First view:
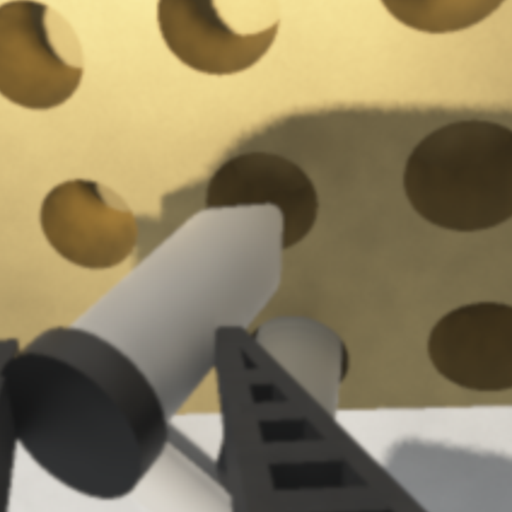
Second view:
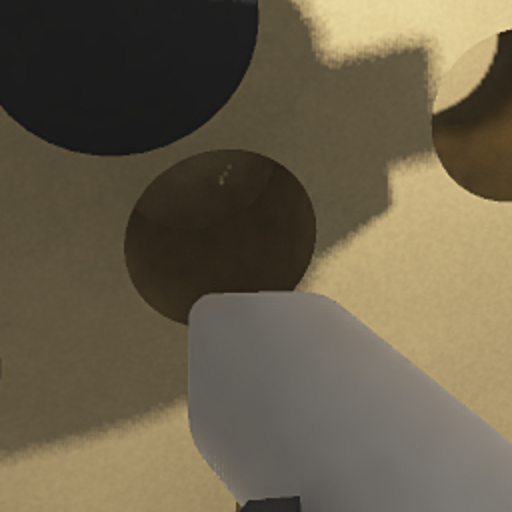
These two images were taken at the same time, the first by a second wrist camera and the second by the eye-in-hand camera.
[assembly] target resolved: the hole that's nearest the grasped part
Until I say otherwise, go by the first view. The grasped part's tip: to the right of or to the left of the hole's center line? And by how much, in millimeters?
2.5 mm right

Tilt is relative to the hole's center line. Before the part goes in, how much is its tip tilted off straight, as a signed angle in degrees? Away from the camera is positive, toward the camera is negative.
-4°

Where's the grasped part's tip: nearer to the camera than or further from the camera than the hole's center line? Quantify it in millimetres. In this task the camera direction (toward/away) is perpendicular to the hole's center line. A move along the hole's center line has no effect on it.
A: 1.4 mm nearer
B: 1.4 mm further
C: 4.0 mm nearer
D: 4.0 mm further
C

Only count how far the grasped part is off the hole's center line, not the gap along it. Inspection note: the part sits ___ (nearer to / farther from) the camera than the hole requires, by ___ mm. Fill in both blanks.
Nearer to, 4.0 mm

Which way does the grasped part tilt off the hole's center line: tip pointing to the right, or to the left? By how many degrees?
16 degrees right
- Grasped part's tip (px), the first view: (270, 216)
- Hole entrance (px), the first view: (260, 203)
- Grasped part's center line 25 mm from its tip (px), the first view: (209, 278)
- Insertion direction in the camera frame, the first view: [0.27, -0.48, 0.83]
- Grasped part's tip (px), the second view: (209, 314)
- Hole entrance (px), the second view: (222, 240)
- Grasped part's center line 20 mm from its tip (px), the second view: (289, 395)
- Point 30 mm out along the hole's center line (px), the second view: (261, 370)
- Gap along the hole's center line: 11.1 mm
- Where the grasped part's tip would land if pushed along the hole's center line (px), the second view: (198, 270)
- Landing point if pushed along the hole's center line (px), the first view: (277, 190)

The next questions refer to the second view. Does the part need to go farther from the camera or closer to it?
Closer to the camera, by 2.9 mm.

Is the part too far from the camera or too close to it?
Too far from the camera, by 2.9 mm.

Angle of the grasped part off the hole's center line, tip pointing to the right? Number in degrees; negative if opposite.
-17

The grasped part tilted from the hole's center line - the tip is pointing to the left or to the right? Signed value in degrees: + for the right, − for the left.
-17
